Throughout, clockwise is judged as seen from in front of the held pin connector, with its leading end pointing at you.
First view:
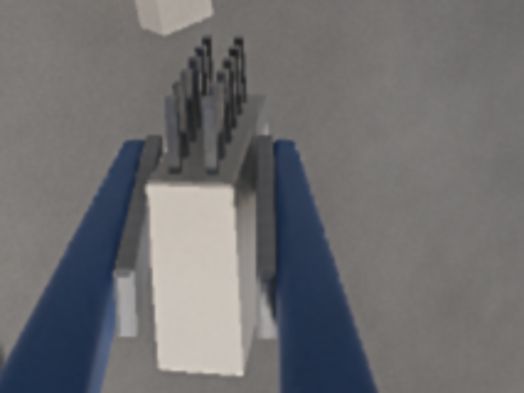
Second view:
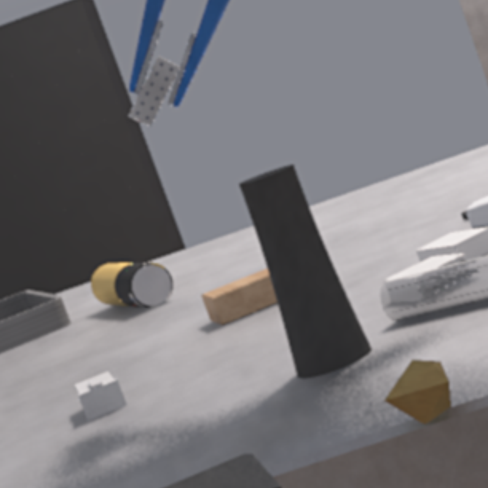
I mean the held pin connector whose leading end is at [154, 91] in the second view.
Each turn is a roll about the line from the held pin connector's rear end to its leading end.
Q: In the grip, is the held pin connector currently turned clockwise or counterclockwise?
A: clockwise
